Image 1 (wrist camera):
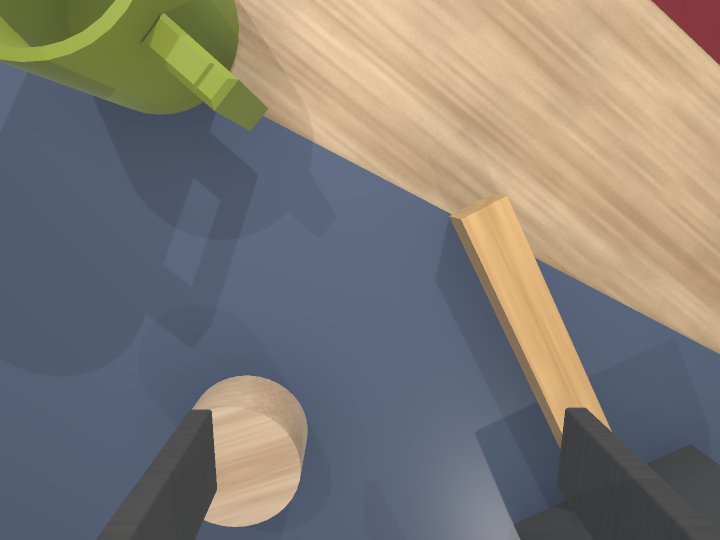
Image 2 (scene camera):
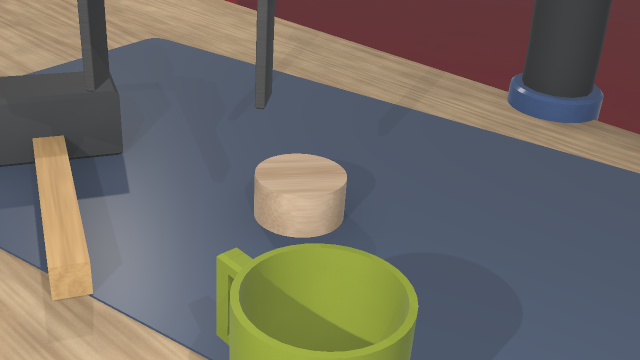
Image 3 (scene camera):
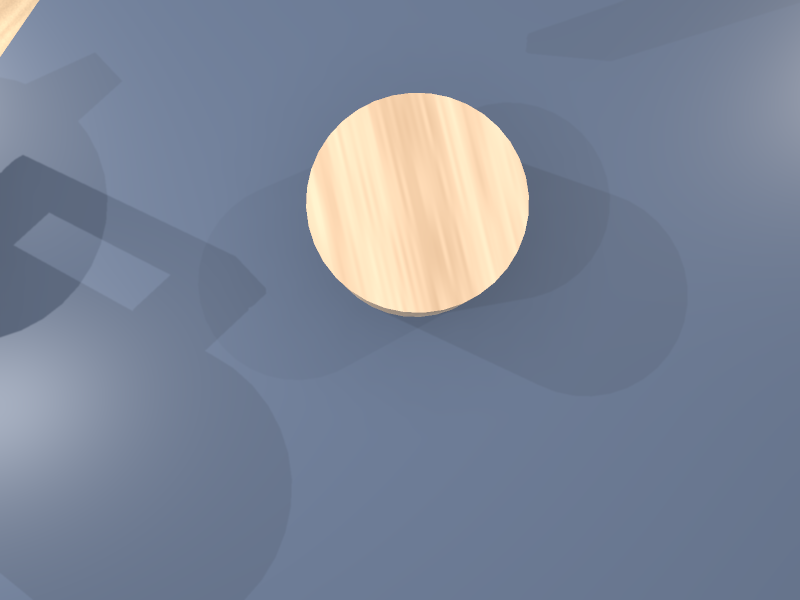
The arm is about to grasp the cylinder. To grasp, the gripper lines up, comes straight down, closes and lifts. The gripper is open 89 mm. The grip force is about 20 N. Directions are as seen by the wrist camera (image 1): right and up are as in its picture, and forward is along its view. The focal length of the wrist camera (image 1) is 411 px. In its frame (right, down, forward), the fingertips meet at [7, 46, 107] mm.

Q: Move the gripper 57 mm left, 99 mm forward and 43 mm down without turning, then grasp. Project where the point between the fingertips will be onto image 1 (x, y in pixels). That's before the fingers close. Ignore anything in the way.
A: [261, 448]

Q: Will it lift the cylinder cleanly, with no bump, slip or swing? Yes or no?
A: Yes

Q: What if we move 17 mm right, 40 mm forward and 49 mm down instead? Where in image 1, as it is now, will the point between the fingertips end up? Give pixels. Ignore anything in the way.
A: [428, 537]

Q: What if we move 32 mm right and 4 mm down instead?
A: [513, 460]

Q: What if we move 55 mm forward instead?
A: [378, 386]

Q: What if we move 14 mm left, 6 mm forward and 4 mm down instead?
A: [337, 453]
